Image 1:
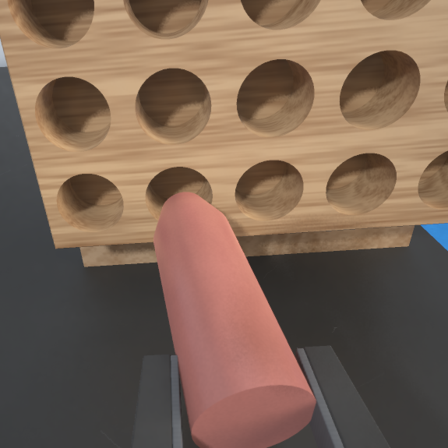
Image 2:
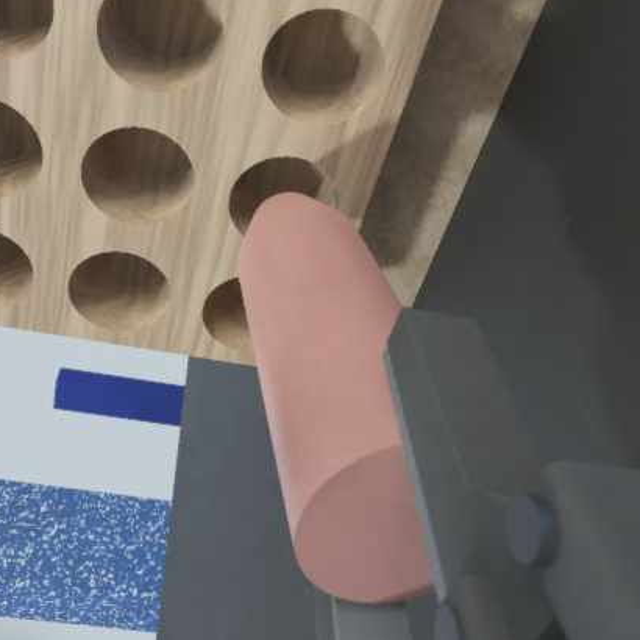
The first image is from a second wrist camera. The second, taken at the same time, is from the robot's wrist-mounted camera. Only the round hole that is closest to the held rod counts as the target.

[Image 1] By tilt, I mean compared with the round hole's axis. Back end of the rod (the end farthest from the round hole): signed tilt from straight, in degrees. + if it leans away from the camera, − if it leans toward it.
5.7°
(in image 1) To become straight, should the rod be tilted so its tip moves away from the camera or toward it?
It should be tilted so its tip moves away from the camera.
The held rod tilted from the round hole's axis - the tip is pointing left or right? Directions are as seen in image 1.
left
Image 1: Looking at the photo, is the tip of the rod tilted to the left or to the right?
To the left.
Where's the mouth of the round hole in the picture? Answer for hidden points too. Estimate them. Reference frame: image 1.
[178, 198]
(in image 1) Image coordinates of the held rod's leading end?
[183, 211]
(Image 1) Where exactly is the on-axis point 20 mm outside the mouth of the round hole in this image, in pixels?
[180, 222]
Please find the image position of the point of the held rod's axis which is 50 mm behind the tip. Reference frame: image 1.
[215, 305]
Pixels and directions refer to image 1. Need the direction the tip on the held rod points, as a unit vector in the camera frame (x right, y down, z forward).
[-0.14, -0.56, 0.82]
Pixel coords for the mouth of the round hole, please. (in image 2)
[283, 205]
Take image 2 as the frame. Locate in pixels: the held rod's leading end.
[287, 225]
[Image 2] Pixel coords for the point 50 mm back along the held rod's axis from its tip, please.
[337, 356]
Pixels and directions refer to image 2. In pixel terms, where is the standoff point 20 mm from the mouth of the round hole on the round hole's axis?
[287, 250]
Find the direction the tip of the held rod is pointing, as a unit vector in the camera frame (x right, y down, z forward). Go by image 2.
[-0.13, -0.38, 0.91]
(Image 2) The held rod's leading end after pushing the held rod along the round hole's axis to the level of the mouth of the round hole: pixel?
[285, 200]
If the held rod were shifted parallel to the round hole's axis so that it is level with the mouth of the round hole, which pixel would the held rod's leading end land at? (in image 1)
[182, 198]
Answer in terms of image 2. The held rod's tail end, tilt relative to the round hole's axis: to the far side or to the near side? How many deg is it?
near side, 5.6°
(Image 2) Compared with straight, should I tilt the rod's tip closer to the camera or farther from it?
Closer to the camera.
